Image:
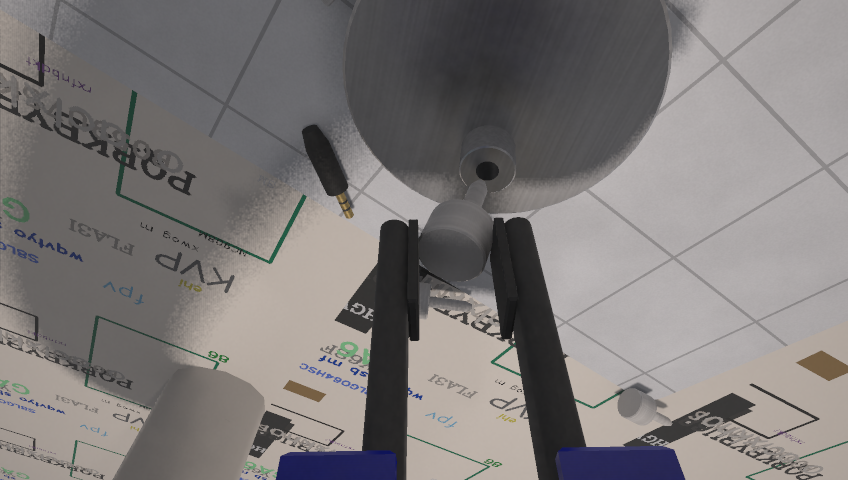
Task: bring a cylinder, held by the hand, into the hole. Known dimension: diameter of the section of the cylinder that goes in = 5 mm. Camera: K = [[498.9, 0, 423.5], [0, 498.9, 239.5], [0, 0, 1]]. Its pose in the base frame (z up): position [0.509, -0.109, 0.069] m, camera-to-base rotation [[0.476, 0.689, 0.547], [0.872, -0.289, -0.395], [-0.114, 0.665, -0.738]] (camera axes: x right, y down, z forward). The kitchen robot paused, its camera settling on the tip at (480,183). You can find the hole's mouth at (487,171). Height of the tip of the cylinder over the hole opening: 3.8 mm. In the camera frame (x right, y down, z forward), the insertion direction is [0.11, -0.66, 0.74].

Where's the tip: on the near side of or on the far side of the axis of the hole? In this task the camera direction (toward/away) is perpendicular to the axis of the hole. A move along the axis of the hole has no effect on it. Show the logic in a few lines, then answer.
Tip at (480,183), hole at (487,171)
Gap along the axis ≈ 3.8 mm
Pushed straight in, it lands at (481,175)
Its miss has a component of 4.9 px to the far side
Scale that way ≈ 3.04 px/mm
Offset = 4.9 / 3.04 = 1.6 mm
Answer: Far side

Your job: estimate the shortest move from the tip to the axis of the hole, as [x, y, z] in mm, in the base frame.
[-0.7, 2.2, 0.0]

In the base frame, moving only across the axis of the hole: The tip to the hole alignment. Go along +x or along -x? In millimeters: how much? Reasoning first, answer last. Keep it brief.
Move right ≈ 1.7 mm, along [0.44, 0.90, 0.00]
Move to the far side ≈ -1.6 mm, along [0.90, -0.44, 0.00]
x: 1.7 × 0.44 + -1.6 × 0.9 = -0.7 mm
Answer: -x, 0.7 mm

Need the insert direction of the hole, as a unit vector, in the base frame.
[0.00, 0.00, -1.00]

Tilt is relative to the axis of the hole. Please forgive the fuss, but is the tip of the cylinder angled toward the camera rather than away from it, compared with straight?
No

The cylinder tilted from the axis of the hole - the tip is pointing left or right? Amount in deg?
Right, 11°

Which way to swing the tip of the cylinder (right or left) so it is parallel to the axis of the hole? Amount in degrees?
Left, 11°
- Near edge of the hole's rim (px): (487,161)
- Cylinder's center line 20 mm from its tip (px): (461,228)
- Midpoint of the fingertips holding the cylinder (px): (455,238)
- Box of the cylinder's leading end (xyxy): [475, 179, 485, 188]
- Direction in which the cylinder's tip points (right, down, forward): [0.31, -0.61, 0.73]
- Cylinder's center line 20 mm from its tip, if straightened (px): (478,232)
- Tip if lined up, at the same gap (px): (487,179)
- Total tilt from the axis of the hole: 11°
